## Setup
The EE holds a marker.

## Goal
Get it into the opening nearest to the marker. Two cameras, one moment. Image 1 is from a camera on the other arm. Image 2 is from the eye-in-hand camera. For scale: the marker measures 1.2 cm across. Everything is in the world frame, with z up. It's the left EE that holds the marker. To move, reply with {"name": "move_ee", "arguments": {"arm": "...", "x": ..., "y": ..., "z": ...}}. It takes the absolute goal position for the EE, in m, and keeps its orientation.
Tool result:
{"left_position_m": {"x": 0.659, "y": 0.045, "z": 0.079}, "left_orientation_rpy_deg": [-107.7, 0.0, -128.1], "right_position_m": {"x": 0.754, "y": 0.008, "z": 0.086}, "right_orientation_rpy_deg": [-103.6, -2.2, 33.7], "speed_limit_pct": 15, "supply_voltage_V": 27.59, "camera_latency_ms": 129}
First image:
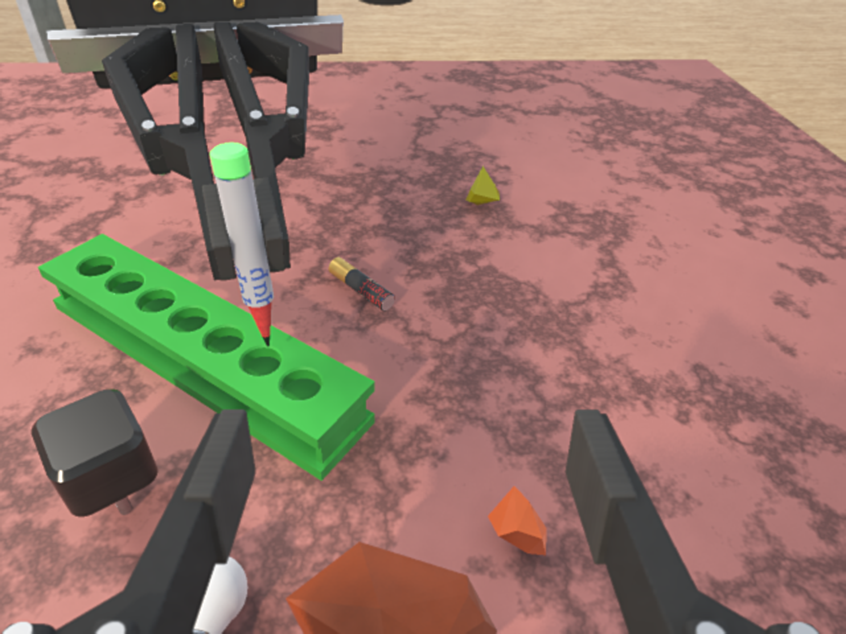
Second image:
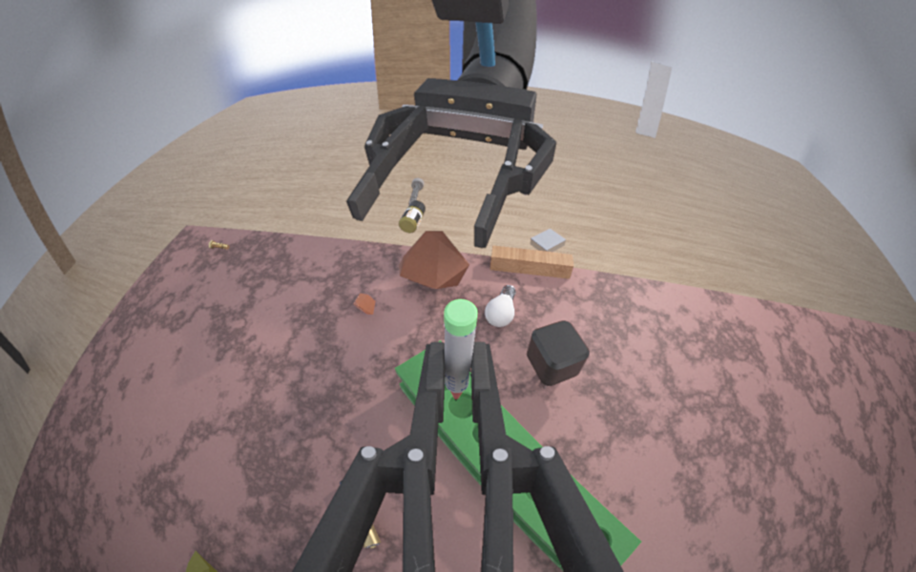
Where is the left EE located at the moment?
{"x": 0.659, "y": 0.045, "z": 0.079}
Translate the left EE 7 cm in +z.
{"name": "move_ee", "arguments": {"arm": "left", "x": 0.659, "y": 0.045, "z": 0.149}}
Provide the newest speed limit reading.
15%
